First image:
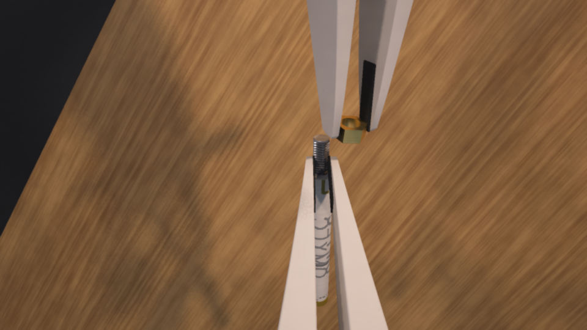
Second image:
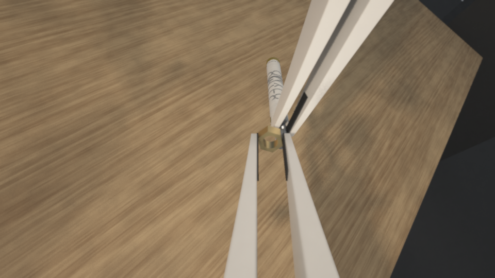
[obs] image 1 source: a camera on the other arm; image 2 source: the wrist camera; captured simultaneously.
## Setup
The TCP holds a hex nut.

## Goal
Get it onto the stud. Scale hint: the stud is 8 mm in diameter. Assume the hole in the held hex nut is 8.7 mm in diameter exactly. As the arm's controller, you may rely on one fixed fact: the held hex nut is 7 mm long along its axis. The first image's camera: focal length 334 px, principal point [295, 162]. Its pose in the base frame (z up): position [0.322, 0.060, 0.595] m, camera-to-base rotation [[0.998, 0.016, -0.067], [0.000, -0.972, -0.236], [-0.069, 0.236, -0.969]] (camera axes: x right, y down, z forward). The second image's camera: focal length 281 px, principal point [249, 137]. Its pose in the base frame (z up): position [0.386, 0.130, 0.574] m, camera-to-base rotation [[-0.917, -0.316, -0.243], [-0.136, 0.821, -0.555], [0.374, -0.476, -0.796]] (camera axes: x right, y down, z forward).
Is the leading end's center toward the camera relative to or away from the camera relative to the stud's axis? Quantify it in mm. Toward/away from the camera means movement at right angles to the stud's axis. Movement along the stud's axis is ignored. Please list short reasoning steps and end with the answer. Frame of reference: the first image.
The first image: leading end at [348, 136], stud at [321, 137]
The second image: leading end at [270, 135], stud at [282, 145]
Let g be the gap along the axis, d the offset away from the first image's camera, and s the offset to the right in the first image
s ≈ 12.1 mm
In the first image it looks 0.8 mm out along the axis: 0.89 g + 0.45 d - 0.02 s = 0.8
In the second image it looks -6.2 mm across the axis (right is positive): -0.58 d - 0.81 s = -6.2
Solving: g = 4.3 mm, d = -6.2 mm
Answer: toward, 6.2 mm
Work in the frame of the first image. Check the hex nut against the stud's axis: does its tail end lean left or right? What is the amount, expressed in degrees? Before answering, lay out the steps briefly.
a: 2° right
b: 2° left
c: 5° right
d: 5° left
Leading end at [348, 136]
10 mm back along its center line: [352, 115]
If it were straight, that would be at [349, 115]
The difference has a component of 2.2 px right
At about 2.39 px/mm, that's 2.2 / 2.39 = 0.9 mm
Its tail end leans asin(0.9 / 10) = 5° that way, so its leading end points left
Answer: c
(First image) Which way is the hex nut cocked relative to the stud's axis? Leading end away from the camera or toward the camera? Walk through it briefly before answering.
Leading end at [348, 136]
10 mm back along its center line: [352, 115]
If it were straight, that would be at [349, 115]
The difference has a component of 0.5 px toward the camera
At about 0.94 px/mm, that's 0.5 / 0.94 = 0.5 mm
Its tail end leans asin(0.5 / 10) = 3° that way, so its leading end points away from the camera
Answer: away
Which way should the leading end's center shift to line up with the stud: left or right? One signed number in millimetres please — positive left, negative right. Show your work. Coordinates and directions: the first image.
Leading end at [348, 136], stud at [321, 137]
Gap along the axis ≈ 4.4 mm
Pushed straight on, it lands at [347, 145]
Its miss has a component of 26.7 px right
Scale that way ≈ 2.21 px/mm
Offset = 26.7 / 2.21 = 12.1 mm
Answer: 12.1
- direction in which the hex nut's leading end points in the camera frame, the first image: [-0.06, 0.82, 0.57]
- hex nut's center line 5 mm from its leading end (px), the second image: [270, 140]
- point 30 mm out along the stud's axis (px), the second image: [286, 181]
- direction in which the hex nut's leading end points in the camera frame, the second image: [0.07, -0.56, 0.82]
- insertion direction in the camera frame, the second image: [0.02, -0.64, 0.77]
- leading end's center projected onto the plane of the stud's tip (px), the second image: [270, 130]
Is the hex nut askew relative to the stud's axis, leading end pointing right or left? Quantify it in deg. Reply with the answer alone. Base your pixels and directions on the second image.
right, 3°
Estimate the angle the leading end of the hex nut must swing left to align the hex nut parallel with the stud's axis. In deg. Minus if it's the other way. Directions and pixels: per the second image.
3
